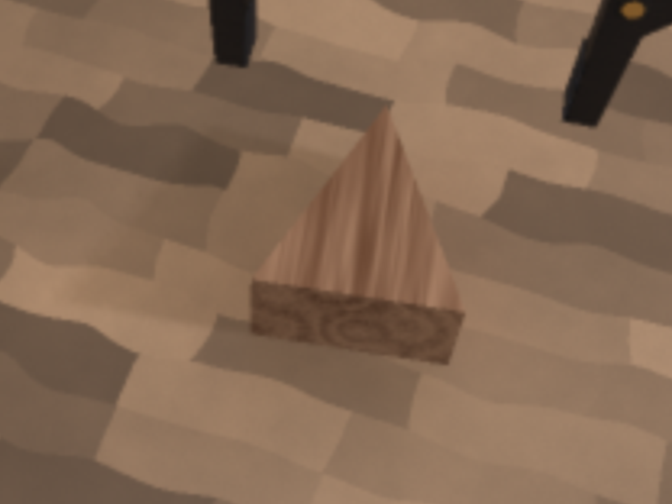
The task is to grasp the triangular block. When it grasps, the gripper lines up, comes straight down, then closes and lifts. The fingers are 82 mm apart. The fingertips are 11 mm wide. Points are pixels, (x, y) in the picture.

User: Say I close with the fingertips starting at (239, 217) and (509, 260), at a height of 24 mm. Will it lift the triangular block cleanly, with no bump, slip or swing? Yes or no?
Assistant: Yes
